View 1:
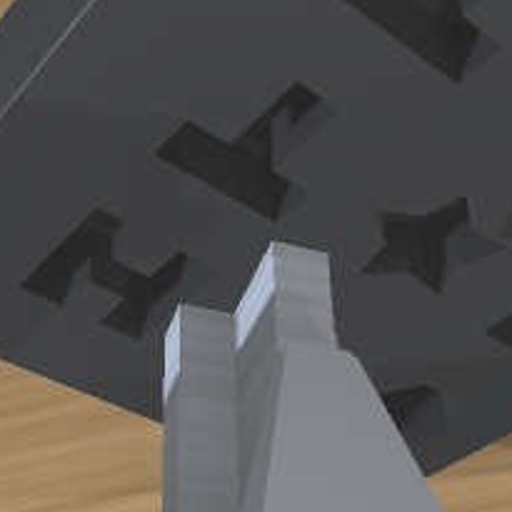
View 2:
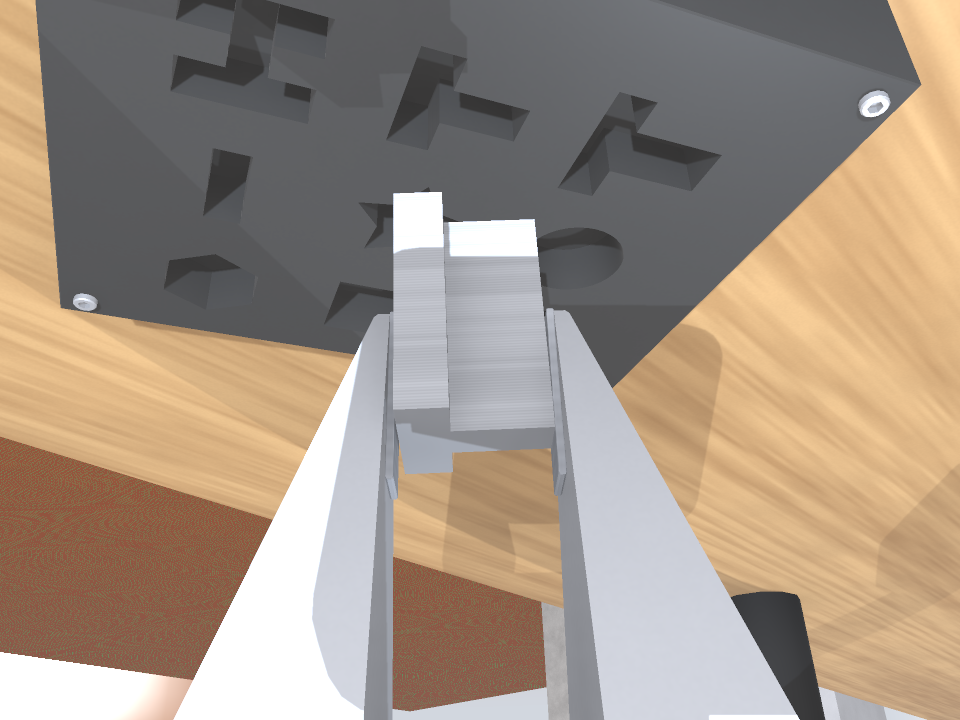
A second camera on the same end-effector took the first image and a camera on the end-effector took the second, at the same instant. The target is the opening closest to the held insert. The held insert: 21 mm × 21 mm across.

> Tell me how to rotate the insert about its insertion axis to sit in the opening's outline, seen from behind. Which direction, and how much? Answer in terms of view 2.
Clockwise, 20 degrees

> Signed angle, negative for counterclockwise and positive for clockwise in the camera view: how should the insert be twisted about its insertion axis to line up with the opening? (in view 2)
20°

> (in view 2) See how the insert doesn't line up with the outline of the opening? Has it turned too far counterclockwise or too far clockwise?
counterclockwise
